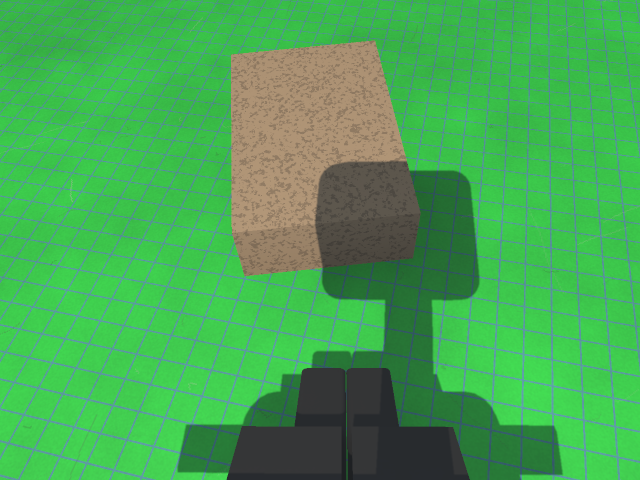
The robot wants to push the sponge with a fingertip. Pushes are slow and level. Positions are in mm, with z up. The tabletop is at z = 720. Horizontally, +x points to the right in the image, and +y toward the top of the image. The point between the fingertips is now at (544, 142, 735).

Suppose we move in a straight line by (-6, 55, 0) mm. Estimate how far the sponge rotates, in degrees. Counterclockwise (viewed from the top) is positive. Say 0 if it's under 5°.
0

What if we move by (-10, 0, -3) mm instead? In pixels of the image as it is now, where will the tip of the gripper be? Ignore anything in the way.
(311, 385)
